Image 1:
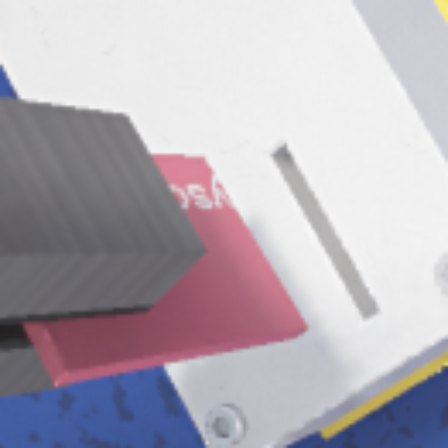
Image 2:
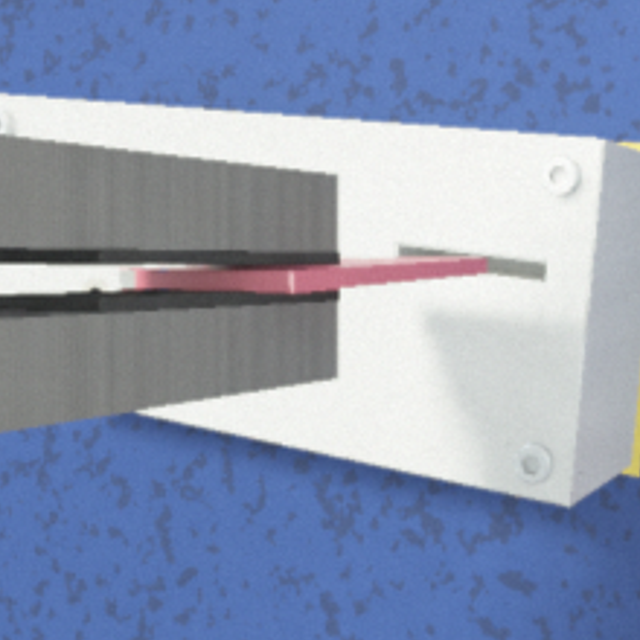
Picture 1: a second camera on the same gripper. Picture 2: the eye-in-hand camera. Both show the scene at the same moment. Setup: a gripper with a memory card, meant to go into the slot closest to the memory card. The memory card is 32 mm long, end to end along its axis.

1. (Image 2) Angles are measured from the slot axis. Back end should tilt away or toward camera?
toward
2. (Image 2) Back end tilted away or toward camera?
away
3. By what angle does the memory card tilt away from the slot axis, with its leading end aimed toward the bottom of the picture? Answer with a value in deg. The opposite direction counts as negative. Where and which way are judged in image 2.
-1.1
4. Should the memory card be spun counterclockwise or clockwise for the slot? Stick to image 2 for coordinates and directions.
Clockwise
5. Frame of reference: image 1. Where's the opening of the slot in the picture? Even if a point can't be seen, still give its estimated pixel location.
(321, 232)
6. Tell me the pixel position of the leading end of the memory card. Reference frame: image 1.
(250, 245)
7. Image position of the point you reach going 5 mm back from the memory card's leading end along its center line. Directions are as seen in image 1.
(219, 247)
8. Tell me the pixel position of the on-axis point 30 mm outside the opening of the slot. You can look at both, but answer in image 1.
(155, 262)
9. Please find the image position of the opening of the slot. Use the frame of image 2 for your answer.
(467, 263)
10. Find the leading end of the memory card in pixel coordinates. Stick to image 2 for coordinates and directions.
(410, 265)
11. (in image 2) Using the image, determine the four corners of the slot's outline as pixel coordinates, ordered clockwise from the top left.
(396, 245), (545, 263), (543, 282), (395, 262)
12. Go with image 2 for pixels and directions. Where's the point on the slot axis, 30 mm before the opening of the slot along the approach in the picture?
(334, 268)
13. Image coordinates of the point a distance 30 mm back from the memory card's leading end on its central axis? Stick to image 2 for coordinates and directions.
(217, 279)
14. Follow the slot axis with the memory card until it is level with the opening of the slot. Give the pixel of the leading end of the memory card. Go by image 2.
(467, 263)
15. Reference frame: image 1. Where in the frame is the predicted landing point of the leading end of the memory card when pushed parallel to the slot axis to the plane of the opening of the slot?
(321, 232)
